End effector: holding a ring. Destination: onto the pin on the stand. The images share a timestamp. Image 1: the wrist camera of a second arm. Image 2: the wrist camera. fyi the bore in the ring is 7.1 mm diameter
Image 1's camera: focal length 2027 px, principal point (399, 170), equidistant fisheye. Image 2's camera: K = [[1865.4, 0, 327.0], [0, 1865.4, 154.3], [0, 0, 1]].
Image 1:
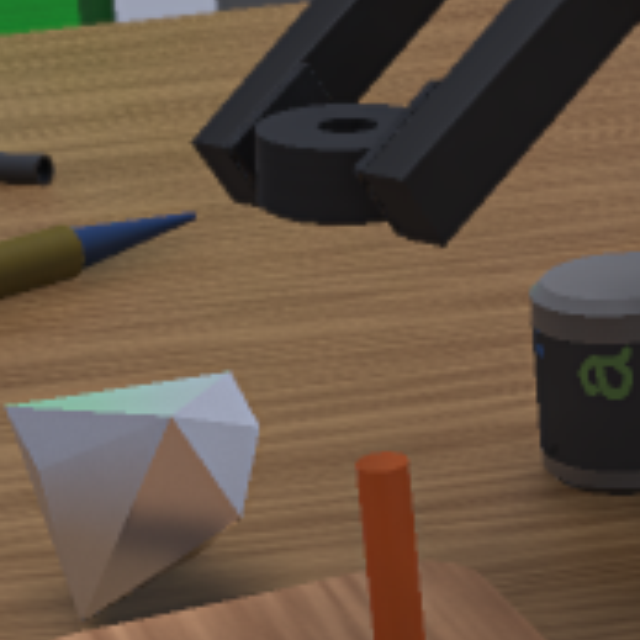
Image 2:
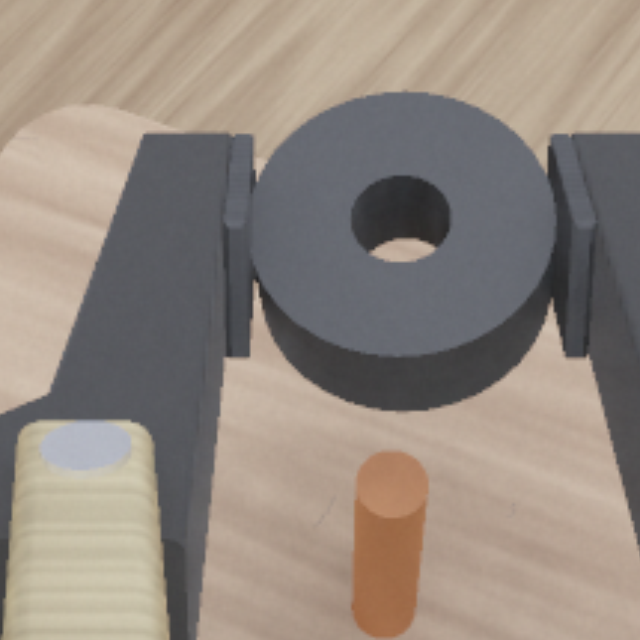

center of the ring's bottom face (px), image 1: (349, 199)
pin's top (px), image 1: (381, 461)
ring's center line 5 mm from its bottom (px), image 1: (348, 157)
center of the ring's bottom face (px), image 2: (405, 280)
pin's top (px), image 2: (392, 483)
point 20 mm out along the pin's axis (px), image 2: (399, 377)
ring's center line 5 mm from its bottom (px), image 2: (402, 246)
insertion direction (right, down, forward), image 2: [0.00, 0.57, 0.82]
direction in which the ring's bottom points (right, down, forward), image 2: [0.07, 0.55, 0.84]
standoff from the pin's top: 33.5 mm
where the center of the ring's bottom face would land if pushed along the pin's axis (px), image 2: (392, 473)
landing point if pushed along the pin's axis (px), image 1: (375, 464)

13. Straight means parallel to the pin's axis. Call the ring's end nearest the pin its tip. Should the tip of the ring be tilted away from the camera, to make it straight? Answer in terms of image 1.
No

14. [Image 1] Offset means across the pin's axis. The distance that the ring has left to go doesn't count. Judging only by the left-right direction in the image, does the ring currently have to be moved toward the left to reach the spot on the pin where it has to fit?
No

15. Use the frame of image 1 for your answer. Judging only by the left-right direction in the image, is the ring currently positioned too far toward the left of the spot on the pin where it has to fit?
Yes

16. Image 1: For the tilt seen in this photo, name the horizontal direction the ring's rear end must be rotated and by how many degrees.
Left, 4°
